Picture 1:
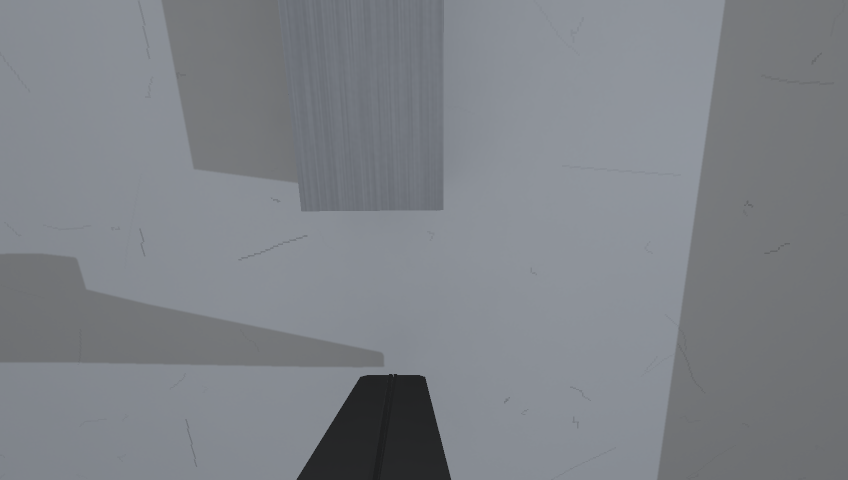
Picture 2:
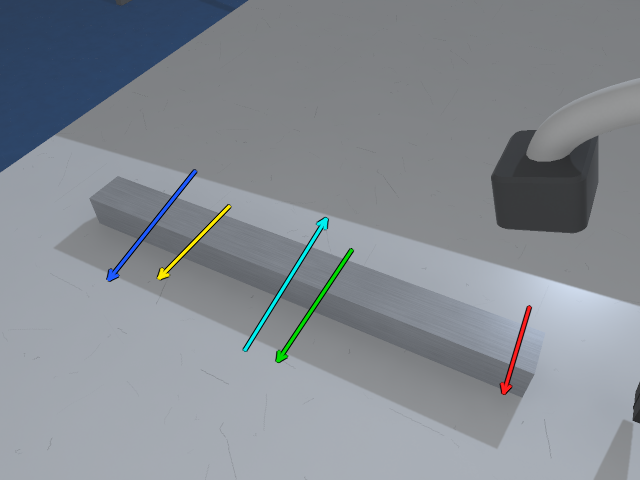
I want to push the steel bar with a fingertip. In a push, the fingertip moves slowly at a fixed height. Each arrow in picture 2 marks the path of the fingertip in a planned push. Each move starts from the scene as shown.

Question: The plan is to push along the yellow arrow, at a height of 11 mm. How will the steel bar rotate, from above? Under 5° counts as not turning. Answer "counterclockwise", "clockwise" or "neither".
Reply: counterclockwise

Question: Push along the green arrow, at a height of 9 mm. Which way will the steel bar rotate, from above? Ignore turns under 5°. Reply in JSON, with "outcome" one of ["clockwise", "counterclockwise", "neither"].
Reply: {"outcome": "clockwise"}

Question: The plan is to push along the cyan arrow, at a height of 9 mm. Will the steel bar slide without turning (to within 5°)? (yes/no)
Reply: no
